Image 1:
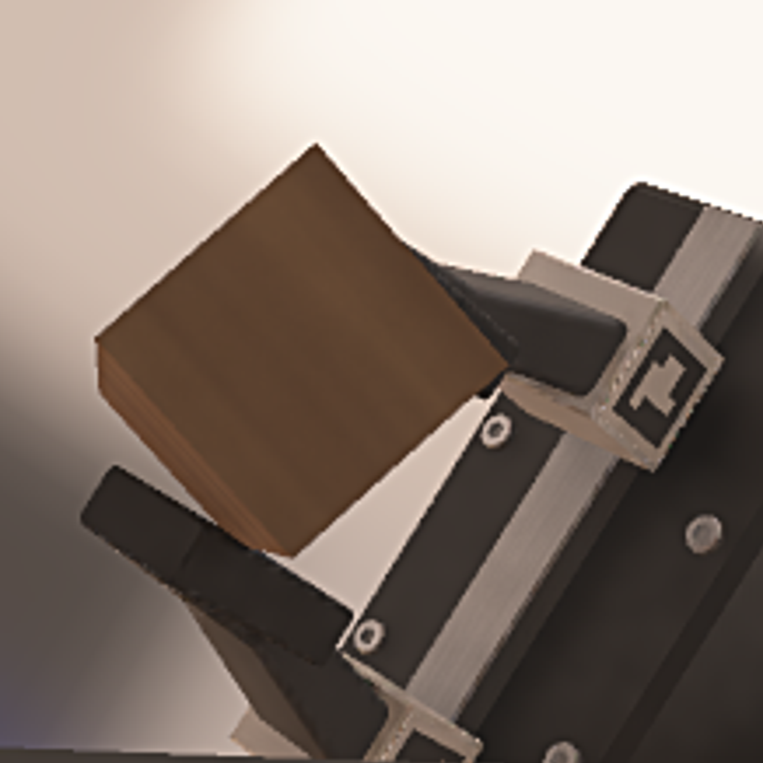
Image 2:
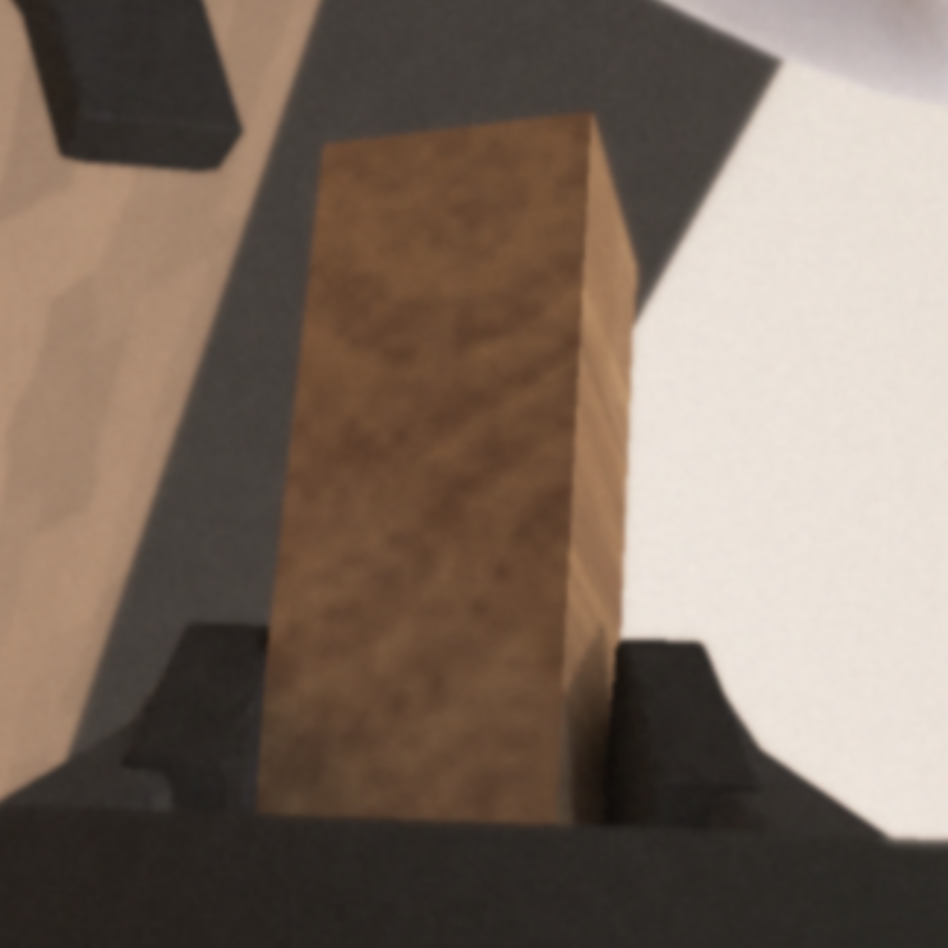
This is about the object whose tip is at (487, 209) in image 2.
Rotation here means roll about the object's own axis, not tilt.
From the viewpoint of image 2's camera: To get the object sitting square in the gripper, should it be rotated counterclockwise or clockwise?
Clockwise
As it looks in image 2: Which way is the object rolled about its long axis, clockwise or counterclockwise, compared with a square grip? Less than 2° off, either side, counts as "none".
Counterclockwise
